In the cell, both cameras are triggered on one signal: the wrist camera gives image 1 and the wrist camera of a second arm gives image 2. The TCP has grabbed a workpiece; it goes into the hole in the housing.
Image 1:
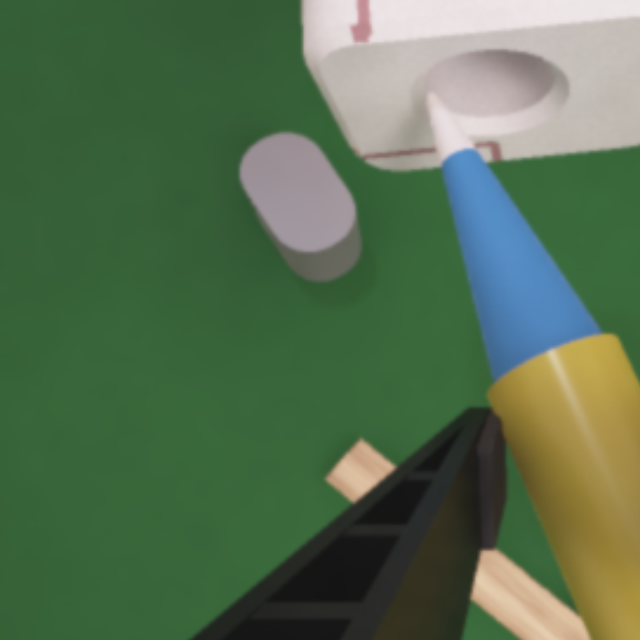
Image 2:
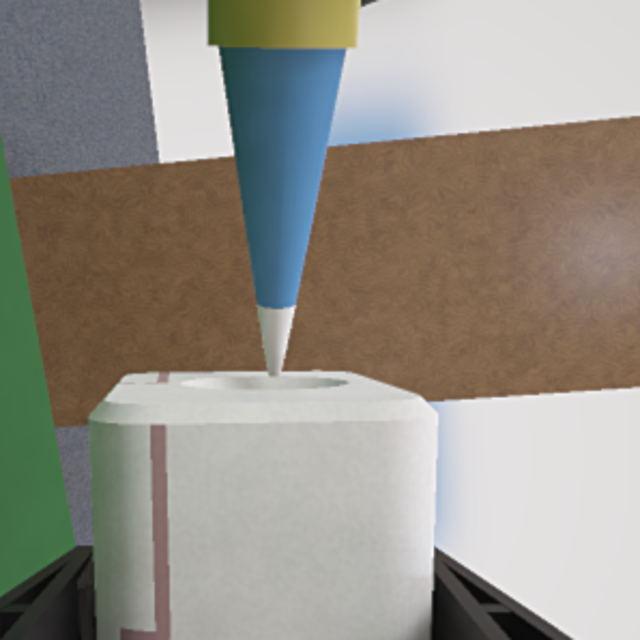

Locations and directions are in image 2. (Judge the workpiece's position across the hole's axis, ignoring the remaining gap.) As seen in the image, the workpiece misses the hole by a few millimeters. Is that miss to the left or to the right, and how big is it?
To the right, 1.2 mm
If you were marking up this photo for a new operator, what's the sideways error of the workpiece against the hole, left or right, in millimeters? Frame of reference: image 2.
Right, 1.2 mm
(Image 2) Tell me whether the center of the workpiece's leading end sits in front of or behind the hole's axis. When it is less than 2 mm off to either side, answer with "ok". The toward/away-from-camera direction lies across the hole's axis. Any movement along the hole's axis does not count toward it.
behind
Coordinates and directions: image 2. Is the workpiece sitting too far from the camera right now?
Yes
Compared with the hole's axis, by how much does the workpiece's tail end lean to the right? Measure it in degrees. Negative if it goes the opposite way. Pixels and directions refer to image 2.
1
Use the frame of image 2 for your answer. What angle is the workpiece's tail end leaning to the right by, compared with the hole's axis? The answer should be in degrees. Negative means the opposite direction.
1
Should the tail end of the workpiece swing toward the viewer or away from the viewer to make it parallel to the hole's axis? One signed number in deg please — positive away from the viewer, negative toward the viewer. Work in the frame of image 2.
17
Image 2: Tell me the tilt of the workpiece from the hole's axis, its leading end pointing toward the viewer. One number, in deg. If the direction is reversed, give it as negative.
-17
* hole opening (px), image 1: [490, 96]
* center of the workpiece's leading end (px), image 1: [431, 96]
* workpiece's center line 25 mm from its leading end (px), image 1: [501, 251]
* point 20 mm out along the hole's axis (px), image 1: [503, 227]
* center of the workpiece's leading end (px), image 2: [274, 374]
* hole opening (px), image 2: [265, 382]
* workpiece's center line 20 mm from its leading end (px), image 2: [277, 233]
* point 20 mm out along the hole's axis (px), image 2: [265, 227]
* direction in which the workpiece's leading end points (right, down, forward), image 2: [-0.01, 0.89, 0.46]
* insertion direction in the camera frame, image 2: [0.00, 0.99, 0.17]
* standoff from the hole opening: 0.4 mm
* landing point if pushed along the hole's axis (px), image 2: [274, 377]
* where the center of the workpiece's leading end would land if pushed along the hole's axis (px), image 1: [431, 94]
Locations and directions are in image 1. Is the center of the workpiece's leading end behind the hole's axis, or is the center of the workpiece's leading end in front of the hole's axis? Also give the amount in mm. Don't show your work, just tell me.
1.4 mm in front
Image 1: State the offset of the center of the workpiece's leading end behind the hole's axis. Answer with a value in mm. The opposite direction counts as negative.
-1.4
